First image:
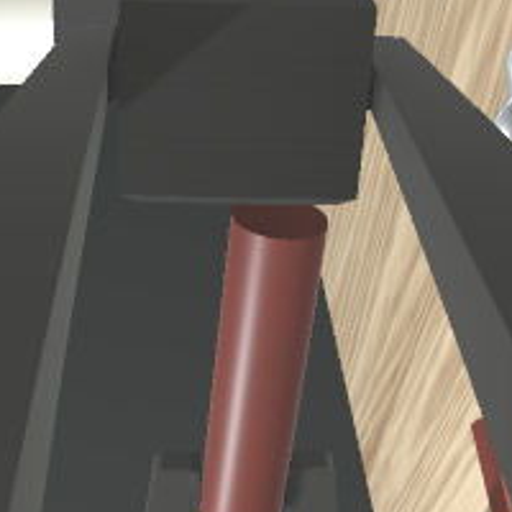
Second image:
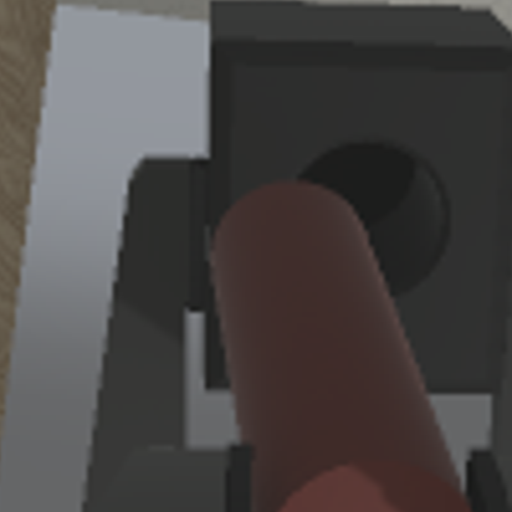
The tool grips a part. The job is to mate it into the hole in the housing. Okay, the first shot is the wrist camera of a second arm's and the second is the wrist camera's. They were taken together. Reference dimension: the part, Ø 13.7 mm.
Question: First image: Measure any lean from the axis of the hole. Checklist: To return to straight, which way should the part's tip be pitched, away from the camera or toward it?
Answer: The tip should be pitched 4° toward the camera.
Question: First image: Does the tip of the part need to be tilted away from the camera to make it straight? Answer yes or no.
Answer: no
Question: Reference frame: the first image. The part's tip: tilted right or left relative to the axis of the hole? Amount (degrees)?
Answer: Right, 3 degrees
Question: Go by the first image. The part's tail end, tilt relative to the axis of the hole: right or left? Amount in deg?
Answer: Left, 3 degrees
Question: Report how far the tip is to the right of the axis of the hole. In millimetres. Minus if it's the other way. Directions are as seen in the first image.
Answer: 7.3
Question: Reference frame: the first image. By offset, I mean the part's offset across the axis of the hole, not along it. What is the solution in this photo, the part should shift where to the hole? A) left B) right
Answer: A
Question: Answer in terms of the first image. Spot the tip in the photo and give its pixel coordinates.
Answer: (279, 216)
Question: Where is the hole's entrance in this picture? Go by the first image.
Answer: (231, 146)
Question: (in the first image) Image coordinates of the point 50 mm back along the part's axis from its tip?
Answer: (243, 484)
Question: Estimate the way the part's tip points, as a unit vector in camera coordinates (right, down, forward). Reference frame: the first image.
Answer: [0.09, -0.95, -0.30]
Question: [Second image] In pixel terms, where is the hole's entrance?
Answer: (364, 220)
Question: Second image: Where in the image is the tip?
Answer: (289, 256)
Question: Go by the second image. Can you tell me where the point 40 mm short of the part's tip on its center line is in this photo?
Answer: (343, 454)
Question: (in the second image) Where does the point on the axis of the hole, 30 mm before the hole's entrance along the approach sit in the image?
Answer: (394, 320)
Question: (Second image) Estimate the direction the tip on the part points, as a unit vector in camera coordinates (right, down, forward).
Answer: [-0.12, -0.43, 0.90]
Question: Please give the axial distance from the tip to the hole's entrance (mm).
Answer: 10.6 mm
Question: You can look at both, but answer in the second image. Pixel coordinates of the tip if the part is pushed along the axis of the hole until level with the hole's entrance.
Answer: (284, 224)
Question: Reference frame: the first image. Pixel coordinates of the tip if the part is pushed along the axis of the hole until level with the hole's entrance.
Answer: (285, 149)
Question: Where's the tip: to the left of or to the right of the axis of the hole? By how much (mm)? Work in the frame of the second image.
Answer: Left, 7.2 mm
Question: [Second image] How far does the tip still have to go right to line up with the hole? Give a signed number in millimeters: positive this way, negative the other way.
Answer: 7.2
